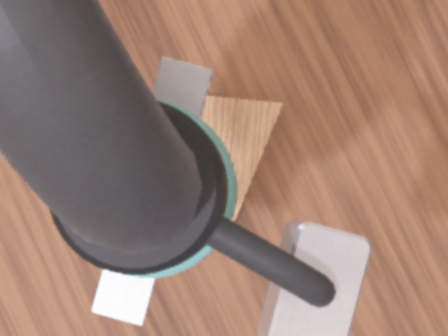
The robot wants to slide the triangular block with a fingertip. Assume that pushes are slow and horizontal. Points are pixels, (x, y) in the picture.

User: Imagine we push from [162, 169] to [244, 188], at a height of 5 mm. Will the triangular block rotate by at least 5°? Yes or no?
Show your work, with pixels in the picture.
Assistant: In the picture, it goes mostly right.
The center of mass is at [235, 147].
The push's line passes below the center of mass.
Pushing right, below the center of mass, turns it counterclockwise.
Answer: Yes
